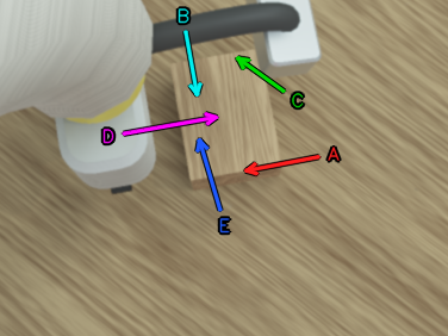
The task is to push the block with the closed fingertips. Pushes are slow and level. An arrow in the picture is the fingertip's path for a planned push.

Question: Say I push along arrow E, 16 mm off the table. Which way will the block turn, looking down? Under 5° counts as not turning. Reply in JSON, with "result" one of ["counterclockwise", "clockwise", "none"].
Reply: {"result": "clockwise"}
